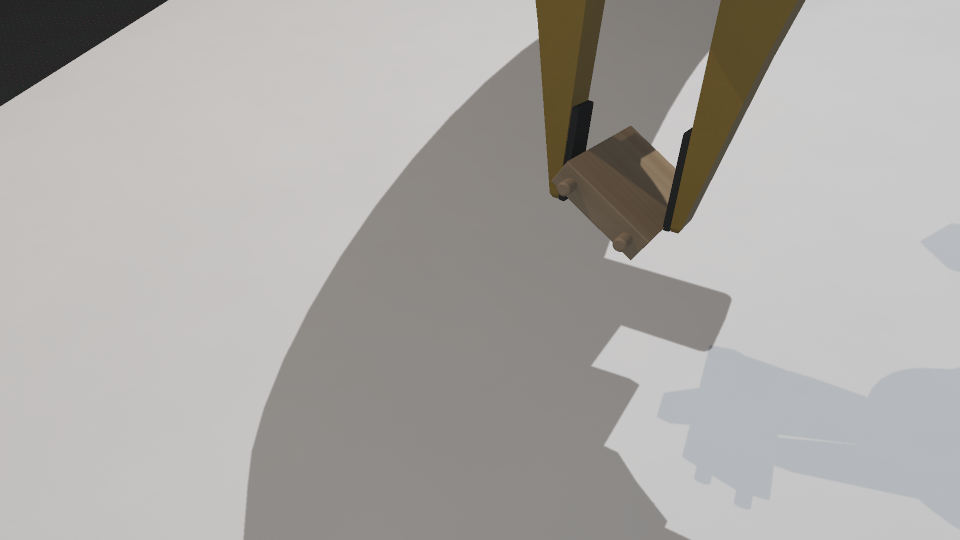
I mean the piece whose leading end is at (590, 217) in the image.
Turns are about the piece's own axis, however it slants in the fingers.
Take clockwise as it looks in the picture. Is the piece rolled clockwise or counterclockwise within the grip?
clockwise
